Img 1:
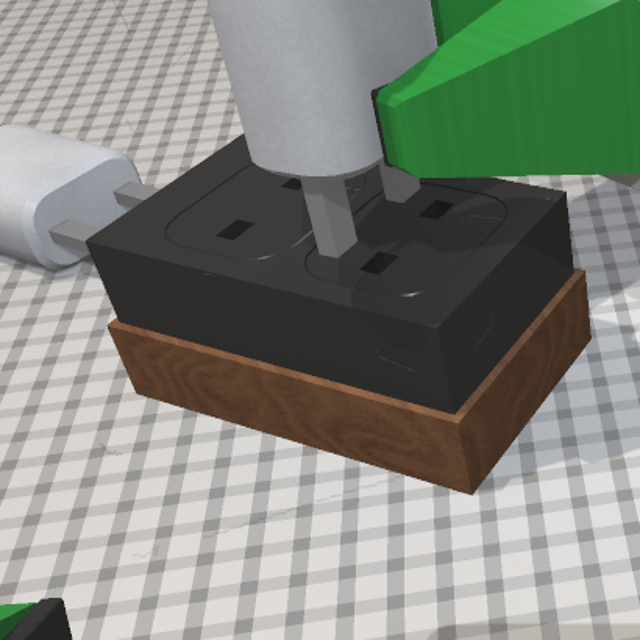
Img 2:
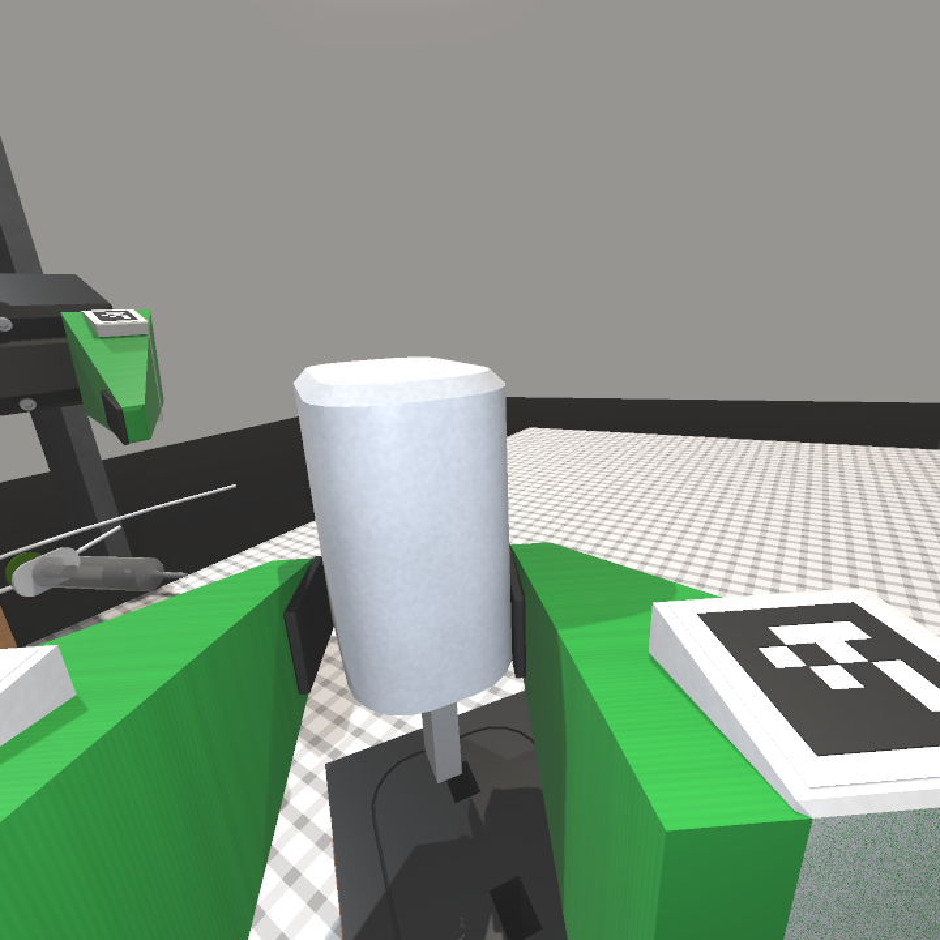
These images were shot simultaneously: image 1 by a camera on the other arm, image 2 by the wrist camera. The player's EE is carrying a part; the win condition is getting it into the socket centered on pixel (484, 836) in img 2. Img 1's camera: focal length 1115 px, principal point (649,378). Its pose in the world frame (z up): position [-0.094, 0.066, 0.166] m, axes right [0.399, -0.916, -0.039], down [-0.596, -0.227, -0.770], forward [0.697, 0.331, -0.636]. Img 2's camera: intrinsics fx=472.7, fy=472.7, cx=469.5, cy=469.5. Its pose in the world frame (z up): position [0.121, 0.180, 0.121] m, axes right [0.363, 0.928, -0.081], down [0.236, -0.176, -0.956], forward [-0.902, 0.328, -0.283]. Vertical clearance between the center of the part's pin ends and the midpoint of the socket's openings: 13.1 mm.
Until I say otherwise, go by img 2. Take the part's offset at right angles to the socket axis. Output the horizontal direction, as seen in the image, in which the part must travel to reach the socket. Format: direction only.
right
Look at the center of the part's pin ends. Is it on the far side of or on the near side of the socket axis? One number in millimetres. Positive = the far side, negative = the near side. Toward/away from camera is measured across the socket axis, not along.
13.9
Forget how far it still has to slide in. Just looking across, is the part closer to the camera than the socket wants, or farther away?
farther away
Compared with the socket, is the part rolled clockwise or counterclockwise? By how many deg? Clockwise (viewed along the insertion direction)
Counterclockwise, 1°
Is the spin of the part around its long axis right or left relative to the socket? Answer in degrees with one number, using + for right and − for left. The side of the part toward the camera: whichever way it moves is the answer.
1
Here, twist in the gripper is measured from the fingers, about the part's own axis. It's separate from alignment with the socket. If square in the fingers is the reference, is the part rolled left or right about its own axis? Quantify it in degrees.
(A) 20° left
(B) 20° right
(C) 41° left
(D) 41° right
B
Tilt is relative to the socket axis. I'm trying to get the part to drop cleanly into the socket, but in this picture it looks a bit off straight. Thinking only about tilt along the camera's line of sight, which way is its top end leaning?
Toward the camera
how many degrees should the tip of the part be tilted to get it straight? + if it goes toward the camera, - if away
+2°
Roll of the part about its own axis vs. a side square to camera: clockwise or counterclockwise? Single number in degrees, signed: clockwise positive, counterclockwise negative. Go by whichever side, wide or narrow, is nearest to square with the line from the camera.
-13
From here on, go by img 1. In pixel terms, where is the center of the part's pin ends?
(372,222)
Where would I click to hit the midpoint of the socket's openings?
(408,235)
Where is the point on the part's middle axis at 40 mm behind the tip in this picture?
(327,14)
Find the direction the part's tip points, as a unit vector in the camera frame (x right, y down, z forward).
[0.04, 0.80, 0.60]
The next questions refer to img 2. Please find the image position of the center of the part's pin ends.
(422,714)
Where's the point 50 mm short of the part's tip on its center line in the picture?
(396,448)
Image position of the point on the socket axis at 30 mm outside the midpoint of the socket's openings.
(469,684)
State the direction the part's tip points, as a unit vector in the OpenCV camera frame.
[0.05, 0.95, 0.31]
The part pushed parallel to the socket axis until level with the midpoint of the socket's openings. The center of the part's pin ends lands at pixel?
(430,770)
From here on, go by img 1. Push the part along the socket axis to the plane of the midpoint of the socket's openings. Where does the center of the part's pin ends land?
(385,278)
